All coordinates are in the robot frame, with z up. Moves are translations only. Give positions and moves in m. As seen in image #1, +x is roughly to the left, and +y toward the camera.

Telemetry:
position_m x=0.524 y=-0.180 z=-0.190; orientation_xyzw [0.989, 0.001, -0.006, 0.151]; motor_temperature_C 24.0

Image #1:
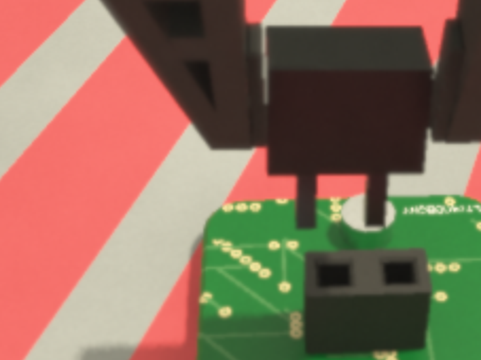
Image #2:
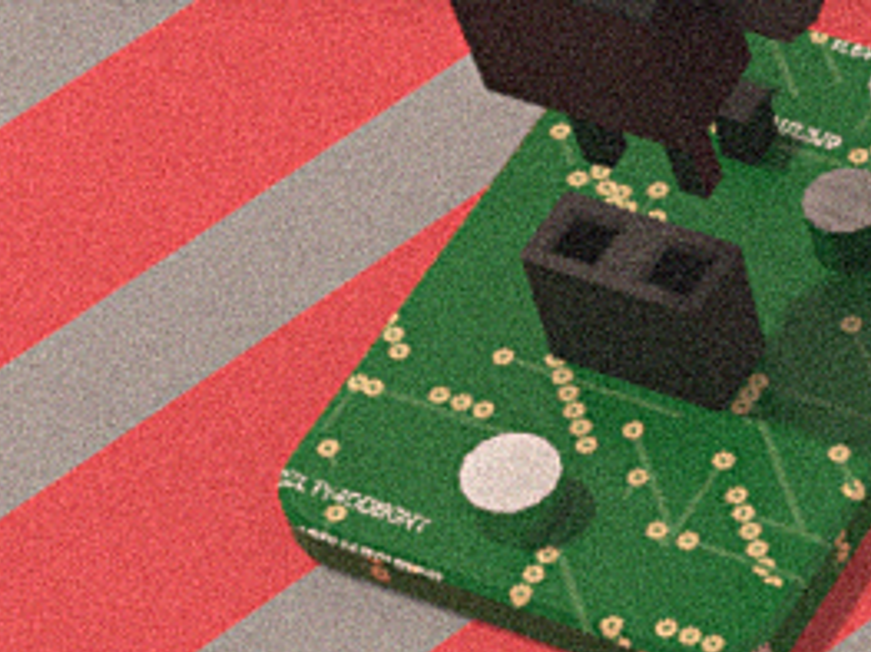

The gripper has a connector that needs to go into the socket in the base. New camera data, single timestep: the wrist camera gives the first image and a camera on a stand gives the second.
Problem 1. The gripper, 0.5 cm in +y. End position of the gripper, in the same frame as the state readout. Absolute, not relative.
x=0.524 y=-0.175 z=-0.190

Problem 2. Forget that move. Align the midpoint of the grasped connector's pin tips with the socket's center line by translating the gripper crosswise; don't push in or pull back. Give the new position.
x=0.520 y=-0.181 z=-0.190
